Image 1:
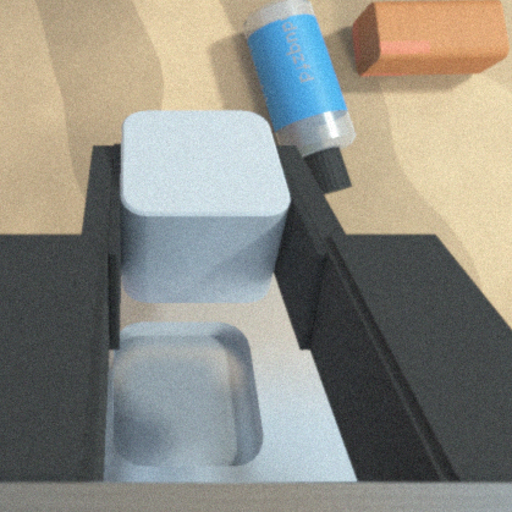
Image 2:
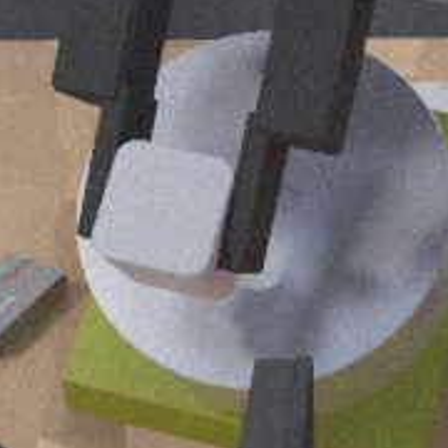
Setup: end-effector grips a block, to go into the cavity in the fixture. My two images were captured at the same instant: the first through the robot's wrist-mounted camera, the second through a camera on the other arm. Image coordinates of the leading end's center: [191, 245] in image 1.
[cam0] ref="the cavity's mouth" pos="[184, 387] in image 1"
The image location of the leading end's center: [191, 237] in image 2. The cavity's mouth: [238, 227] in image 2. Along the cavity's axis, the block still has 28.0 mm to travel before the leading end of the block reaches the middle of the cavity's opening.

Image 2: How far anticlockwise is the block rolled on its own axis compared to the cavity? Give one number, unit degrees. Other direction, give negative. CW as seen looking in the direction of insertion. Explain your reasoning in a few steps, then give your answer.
Across its leading end, its midline runs from [175, 290] to [206, 184]
Matched to the cavity, that would run from [175, 290] to [206, 184]
So it's rolled about 0°
Final answer: 0

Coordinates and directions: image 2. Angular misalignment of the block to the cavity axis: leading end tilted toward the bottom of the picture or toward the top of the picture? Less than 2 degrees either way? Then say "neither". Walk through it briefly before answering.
Leading end at [191, 237]
20 mm back along its center line: [163, 208]
If it were straight, that would be at [165, 200]
The difference has a component of 8.1 px toward the bottom of the picture
At about 4.77 px/mm, that's 8.1 / 4.77 = 1.7 mm
Its back end leans asin(1.7 / 20) = 5° that way, so its leading end points toward the top of the picture
Final answer: Up

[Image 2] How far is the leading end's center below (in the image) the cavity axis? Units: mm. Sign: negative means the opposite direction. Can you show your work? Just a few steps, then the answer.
Leading end at [191, 237], cavity at [238, 227]
Gap along the axis ≈ 28.0 mm
Pushed straight in, it lands at [220, 279]
Its miss has a component of 51.6 px toward the bottom of the picture
Scale that way ≈ 3.99 px/mm
Offset = 51.6 / 3.99 = 12.9 mm
Final answer: 12.9

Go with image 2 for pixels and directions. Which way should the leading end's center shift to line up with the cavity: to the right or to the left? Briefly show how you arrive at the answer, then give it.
Leading end at [191, 237], cavity at [238, 227]
Gap along the axis ≈ 28.0 mm
Pushed straight in, it lands at [220, 279]
Its miss has a component of 16.0 px to the left
Scale that way ≈ 4.17 px/mm
Offset = 16.0 / 4.17 = 3.8 mm
Final answer: Right
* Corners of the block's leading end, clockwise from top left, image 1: [125, 198], [248, 198], [270, 302], [124, 302]
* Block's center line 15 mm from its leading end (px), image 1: [197, 184]
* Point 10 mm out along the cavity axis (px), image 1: [188, 364]
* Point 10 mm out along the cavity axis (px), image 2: [229, 211]
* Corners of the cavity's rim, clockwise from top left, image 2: [200, 162], [310, 186], [277, 294], [165, 269]
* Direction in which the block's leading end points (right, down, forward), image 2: [0.12, 0.18, 0.98]
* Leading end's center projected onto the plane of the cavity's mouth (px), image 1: [182, 324]
